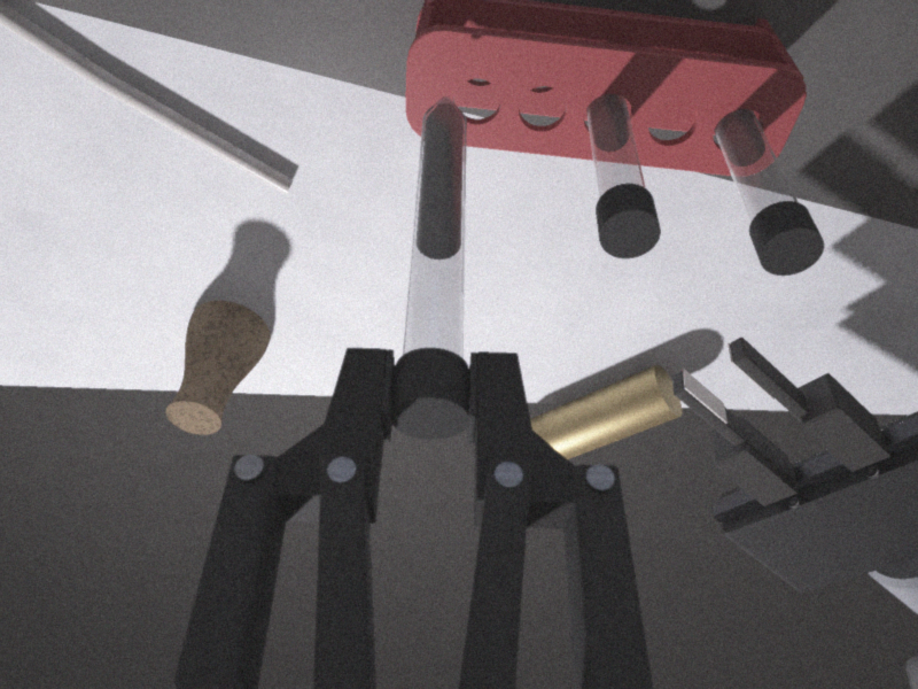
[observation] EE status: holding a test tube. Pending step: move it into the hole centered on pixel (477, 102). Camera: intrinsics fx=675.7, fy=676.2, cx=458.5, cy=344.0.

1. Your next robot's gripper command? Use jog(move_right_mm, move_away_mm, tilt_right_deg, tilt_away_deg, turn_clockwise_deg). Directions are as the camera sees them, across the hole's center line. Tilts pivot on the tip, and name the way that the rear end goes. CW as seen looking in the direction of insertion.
jog(9.2, 5.0, -3, -5, 0)
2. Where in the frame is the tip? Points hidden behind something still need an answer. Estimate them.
(445,101)
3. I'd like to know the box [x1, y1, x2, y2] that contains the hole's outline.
[453, 78, 501, 124]
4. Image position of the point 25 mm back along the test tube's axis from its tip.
(443,154)
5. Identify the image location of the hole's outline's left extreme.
(453,98)
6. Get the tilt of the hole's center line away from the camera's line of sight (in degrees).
27
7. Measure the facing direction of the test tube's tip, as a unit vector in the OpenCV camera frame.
[0.02, -0.78, 0.62]
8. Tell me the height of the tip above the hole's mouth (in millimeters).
12.0
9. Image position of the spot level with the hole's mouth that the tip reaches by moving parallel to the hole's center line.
(448,82)
